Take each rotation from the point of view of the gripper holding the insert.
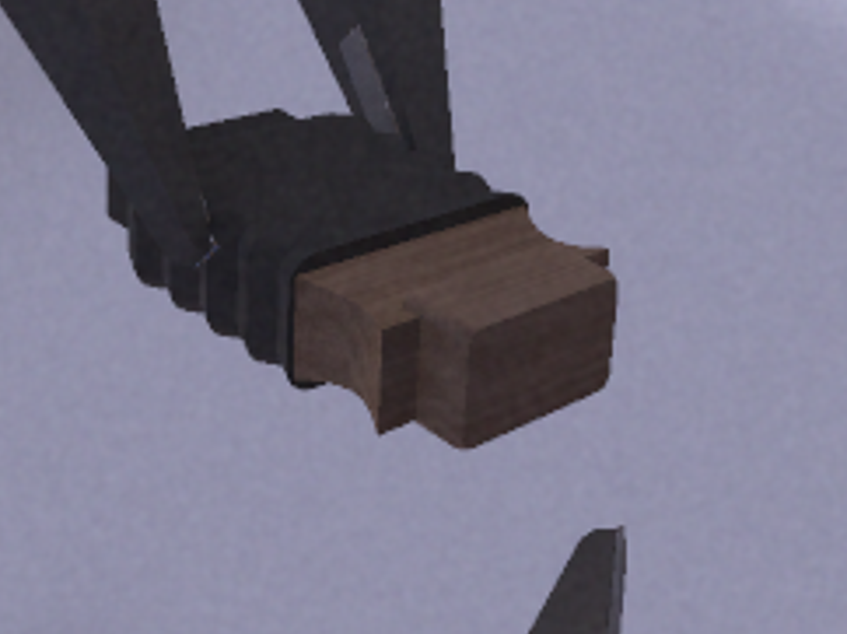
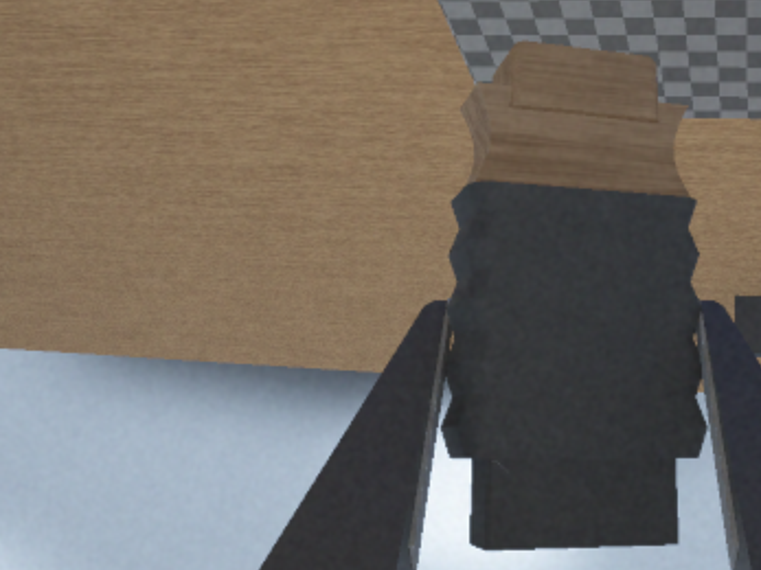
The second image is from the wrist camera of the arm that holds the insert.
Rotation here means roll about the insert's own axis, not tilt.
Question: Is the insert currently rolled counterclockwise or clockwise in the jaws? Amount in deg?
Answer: Clockwise, 18°

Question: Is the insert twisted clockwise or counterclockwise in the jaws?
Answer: Clockwise
